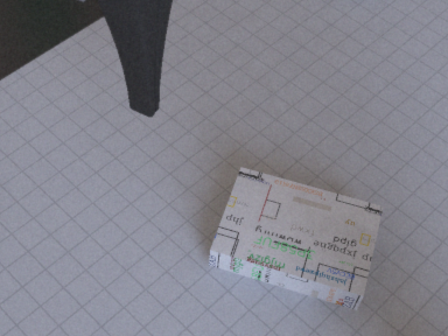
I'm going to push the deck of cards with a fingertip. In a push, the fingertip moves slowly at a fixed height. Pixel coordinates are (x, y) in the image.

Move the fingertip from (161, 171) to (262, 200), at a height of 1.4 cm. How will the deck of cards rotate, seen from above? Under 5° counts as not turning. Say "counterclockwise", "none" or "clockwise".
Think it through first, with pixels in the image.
In the image, it goes mostly right.
The center of mass is at (296, 235). Projected to the push's height, it's at (297, 231).
The push's line passes above the center of mass.
Pushing right, above the center of mass, turns it clockwise.
Answer: clockwise
